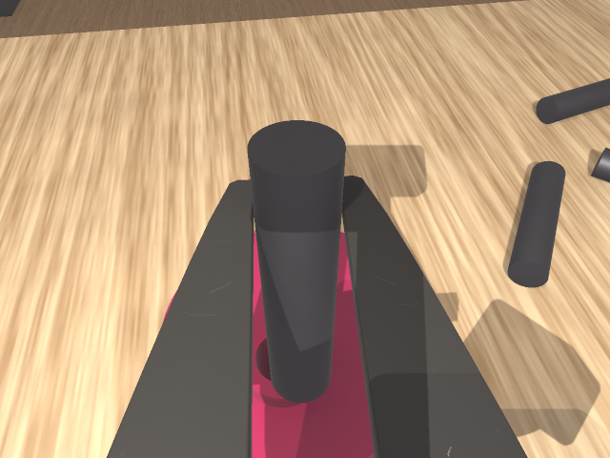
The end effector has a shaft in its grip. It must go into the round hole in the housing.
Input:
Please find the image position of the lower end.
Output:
(300, 374)

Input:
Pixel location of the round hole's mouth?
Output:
(283, 356)

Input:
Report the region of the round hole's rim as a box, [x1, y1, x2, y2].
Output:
[255, 332, 311, 383]

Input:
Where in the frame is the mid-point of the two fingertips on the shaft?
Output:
(296, 181)

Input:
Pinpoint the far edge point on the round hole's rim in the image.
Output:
(282, 332)

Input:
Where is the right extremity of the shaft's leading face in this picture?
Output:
(330, 372)

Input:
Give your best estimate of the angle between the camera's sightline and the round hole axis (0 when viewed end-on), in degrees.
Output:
28°

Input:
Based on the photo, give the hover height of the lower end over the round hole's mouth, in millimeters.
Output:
11.9 mm

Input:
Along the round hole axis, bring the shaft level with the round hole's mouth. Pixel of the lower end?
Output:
(301, 386)

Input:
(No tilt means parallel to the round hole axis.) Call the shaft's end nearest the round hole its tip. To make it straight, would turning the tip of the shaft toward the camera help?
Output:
No

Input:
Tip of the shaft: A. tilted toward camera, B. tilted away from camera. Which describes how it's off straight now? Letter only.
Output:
A

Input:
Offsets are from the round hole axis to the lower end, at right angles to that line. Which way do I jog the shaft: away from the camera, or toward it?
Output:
away

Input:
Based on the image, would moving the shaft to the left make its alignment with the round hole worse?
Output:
No

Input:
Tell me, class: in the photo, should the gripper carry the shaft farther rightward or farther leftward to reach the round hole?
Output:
It should carry it farther leftward.
